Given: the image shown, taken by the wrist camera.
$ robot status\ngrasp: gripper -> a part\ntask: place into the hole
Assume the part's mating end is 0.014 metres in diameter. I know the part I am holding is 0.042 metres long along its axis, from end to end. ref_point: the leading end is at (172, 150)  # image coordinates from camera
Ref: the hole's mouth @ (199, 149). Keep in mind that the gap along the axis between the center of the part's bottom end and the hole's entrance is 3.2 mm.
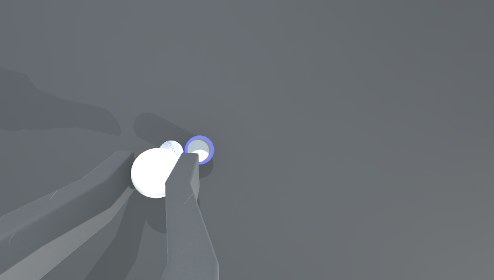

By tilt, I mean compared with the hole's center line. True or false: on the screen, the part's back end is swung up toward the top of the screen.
False
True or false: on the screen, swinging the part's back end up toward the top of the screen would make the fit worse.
False
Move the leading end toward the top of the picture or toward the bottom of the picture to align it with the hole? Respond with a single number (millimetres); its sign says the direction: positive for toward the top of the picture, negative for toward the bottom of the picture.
0.8
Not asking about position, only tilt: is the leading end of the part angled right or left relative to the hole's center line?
Right
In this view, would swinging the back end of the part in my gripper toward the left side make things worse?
Yes
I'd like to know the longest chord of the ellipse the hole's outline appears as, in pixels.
24 px
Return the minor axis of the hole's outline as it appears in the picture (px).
24 px
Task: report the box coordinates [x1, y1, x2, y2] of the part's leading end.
[161, 140, 183, 160]
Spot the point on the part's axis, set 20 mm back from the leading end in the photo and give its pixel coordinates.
(162, 164)
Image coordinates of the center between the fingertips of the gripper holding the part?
(158, 170)
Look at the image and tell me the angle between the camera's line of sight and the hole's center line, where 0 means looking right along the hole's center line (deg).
5°
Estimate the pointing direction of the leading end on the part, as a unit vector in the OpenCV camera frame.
[0.02, -0.33, 0.94]
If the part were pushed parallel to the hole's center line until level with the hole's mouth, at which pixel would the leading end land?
(172, 150)
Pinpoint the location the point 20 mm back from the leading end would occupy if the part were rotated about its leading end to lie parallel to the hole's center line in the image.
(171, 149)
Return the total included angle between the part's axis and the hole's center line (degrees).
29°
